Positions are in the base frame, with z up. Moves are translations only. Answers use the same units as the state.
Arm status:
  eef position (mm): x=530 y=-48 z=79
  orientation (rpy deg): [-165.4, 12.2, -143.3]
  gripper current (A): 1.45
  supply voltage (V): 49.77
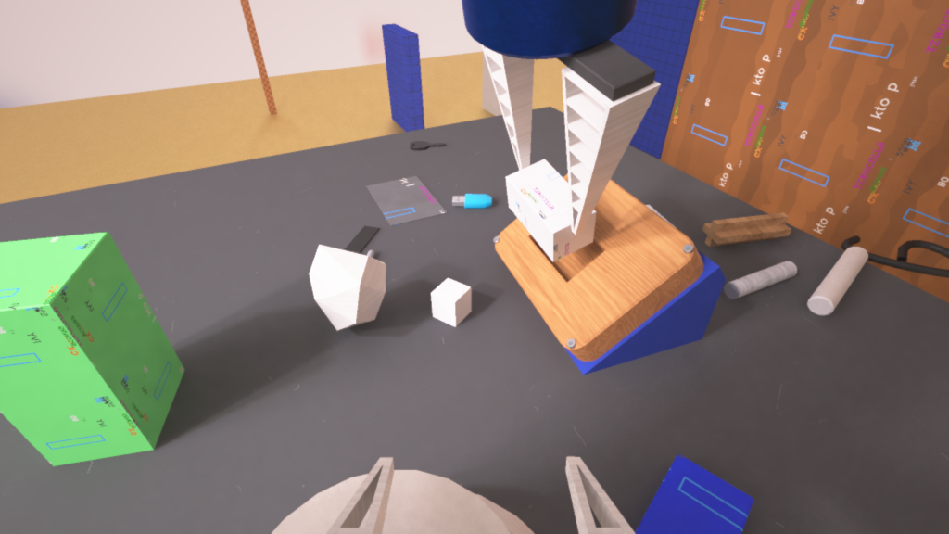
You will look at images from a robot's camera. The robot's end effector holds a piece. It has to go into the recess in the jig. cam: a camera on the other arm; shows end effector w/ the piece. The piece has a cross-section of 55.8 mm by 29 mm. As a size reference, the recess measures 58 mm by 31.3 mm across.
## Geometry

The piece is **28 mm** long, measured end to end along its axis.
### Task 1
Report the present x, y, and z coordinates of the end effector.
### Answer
x=530 y=-48 z=79
